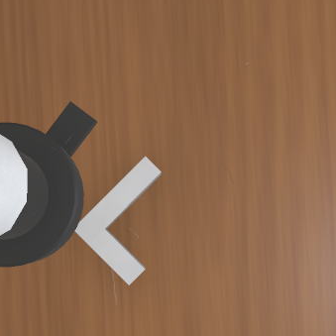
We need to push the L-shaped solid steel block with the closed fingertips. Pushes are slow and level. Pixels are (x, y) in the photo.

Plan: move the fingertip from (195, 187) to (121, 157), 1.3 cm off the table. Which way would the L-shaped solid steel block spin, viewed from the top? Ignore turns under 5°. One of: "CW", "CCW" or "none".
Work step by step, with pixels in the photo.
In the photo, it goes mostly left.
The center of mass is at (117, 220).
The push's line passes above the center of mass.
Pushing left, above the center of mass, turns it counterclockwise.
Answer: CCW
